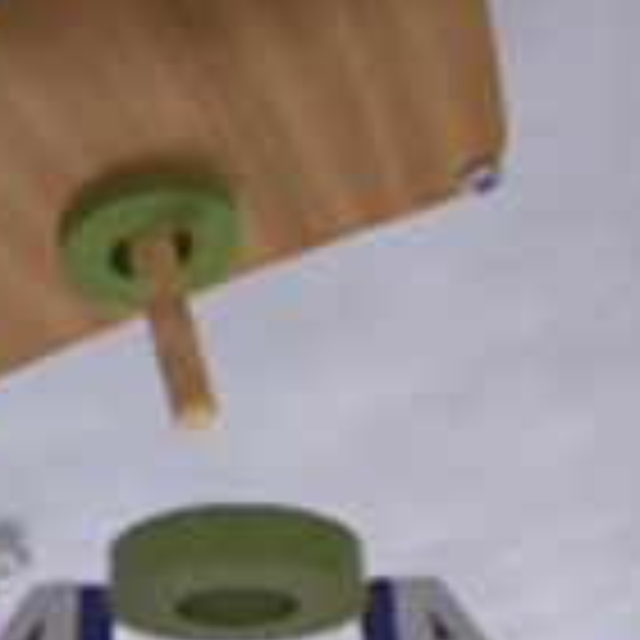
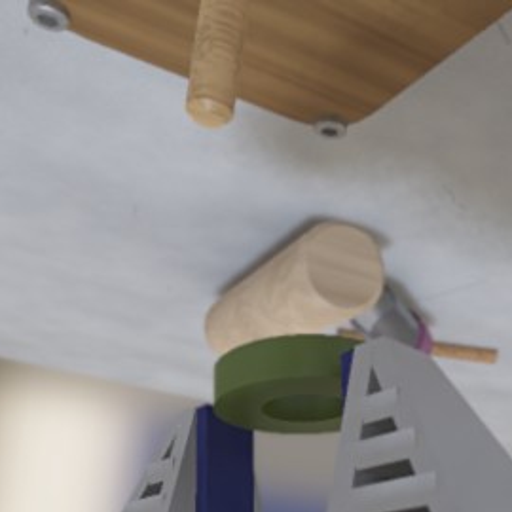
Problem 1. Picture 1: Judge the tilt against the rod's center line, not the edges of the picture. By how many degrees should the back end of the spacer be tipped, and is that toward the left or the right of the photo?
12.9°, toward the right.
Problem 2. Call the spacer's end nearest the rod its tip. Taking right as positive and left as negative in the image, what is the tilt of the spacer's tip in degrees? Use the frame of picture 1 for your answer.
12.9°
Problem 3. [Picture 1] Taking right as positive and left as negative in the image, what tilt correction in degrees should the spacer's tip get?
-12.9°
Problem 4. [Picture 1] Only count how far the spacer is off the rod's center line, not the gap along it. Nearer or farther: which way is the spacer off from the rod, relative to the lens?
Nearer
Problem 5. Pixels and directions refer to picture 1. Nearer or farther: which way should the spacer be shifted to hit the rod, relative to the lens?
Farther
